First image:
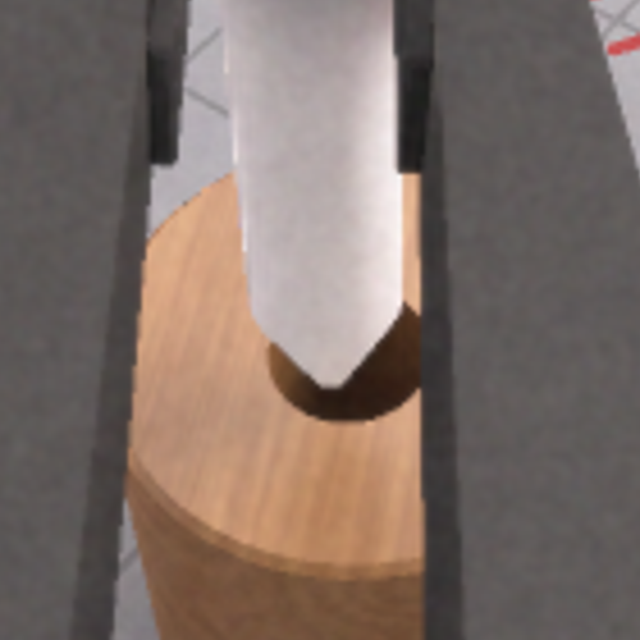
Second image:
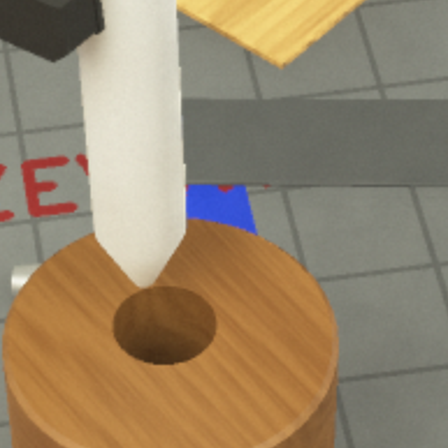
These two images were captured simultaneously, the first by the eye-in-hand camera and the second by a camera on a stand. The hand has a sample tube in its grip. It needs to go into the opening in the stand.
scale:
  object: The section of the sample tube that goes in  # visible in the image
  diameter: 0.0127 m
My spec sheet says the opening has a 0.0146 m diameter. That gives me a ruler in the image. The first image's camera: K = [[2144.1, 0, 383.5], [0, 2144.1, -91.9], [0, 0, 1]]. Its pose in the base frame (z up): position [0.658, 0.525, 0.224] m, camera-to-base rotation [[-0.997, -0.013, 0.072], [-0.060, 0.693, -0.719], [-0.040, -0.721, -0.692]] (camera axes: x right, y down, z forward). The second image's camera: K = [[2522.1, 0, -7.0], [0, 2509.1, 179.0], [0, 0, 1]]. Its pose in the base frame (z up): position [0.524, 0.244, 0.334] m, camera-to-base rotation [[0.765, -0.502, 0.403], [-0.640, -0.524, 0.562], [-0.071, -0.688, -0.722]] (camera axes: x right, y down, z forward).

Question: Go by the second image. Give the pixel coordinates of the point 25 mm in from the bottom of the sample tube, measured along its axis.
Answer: (135, 157)
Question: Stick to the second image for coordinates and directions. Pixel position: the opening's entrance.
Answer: (164, 324)
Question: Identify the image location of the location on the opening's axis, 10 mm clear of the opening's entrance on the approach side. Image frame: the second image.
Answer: (162, 277)
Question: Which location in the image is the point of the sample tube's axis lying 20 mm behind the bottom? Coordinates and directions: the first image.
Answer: (321, 226)
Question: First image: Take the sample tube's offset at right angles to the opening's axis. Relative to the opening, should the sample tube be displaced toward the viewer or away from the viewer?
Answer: Away from the viewer
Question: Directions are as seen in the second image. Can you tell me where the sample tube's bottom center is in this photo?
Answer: (143, 278)
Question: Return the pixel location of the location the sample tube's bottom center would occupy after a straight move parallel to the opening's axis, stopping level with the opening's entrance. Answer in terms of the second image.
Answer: (144, 300)
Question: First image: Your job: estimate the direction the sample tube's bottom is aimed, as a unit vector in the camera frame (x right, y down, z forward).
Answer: [0.02, 0.72, 0.69]
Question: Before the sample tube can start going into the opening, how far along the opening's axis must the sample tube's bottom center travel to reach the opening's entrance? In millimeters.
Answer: 4.7 mm
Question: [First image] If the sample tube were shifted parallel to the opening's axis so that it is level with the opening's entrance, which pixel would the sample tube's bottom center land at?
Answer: (333, 402)
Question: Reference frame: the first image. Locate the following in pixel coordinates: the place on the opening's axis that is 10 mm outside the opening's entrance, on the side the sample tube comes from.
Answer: (343, 284)
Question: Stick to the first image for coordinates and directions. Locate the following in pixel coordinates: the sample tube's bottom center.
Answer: (330, 371)
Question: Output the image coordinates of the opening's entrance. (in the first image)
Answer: (349, 352)
